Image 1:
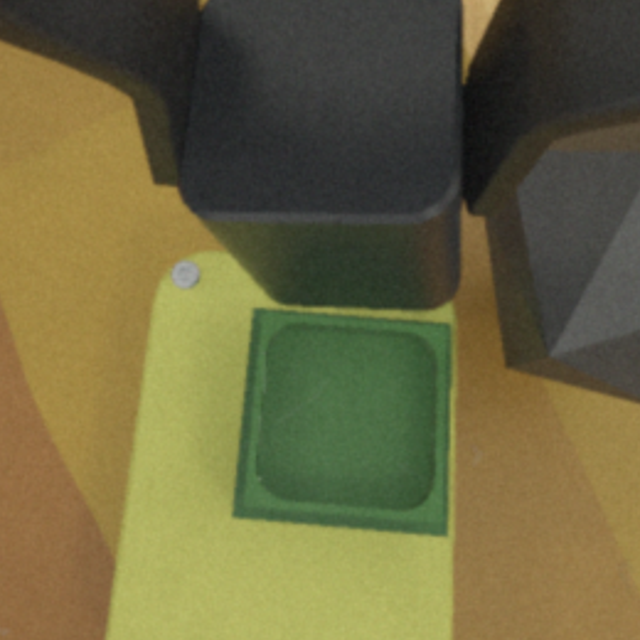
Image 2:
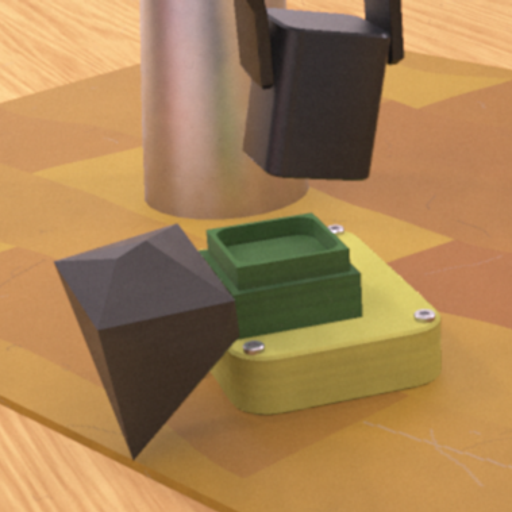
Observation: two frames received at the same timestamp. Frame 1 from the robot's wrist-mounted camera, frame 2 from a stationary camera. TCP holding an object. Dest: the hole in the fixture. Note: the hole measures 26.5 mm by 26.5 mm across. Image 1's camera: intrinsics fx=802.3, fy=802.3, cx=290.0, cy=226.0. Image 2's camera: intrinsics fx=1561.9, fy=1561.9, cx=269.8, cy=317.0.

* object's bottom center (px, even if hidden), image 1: (361, 214)
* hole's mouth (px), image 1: (348, 413)
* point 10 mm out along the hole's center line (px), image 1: (353, 405)
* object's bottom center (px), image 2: (304, 165)
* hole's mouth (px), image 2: (276, 238)
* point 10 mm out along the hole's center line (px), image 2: (273, 201)
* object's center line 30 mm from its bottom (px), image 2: (322, 37)
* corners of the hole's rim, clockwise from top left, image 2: (211, 230), (309, 214), (343, 247), (240, 265)
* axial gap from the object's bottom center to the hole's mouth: 26 mm
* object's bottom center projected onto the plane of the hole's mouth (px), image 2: (310, 268)
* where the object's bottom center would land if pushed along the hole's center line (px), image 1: (348, 268)

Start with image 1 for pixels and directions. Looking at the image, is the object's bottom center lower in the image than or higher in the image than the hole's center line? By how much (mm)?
higher, 23 mm

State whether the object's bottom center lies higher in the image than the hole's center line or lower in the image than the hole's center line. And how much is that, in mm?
higher, 23 mm

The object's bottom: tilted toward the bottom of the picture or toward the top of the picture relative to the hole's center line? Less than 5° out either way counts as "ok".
ok

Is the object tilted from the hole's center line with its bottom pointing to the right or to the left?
right

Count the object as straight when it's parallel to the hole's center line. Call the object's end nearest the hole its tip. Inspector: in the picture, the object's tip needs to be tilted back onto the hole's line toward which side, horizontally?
Left

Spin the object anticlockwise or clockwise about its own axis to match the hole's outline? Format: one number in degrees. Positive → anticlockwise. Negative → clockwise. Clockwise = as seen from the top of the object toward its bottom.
0.0
